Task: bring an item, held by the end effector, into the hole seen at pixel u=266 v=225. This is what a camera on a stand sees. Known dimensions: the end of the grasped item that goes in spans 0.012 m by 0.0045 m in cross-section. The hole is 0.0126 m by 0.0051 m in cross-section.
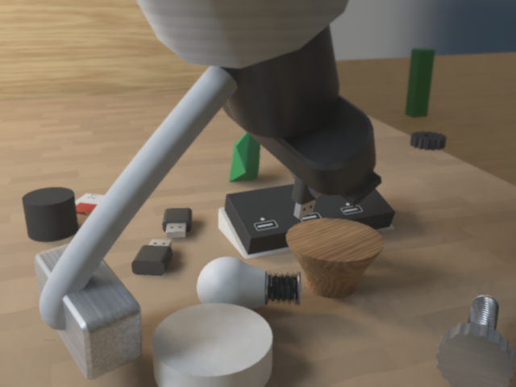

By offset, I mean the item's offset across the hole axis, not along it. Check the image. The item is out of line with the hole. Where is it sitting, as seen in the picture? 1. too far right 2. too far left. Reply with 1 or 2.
1
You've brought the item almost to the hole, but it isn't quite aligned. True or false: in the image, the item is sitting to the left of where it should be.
False
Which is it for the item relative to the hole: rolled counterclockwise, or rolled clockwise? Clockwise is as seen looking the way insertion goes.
counterclockwise
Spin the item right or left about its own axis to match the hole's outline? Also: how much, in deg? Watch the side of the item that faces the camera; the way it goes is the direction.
left, 16.5 deg
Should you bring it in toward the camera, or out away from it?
In toward the camera
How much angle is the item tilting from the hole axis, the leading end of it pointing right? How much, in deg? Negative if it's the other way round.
+2.5
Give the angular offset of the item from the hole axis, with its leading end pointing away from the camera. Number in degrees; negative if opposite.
-3.6
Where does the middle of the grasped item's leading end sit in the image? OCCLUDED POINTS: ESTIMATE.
(303,213)
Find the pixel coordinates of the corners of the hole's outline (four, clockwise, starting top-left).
(254,224), (273,220), (277,226), (257,229)
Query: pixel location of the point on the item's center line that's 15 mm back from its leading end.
(307,193)
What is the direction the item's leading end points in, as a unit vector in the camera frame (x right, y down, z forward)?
[-0.10, 0.82, 0.57]
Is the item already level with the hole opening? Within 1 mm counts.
no
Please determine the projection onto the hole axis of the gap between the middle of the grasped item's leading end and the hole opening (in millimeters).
10.8 mm
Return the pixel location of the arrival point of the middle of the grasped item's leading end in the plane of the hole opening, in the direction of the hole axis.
(300,227)
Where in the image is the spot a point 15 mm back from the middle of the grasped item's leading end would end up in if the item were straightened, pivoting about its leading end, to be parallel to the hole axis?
(308,194)
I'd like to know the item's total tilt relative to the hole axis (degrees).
4.4 deg
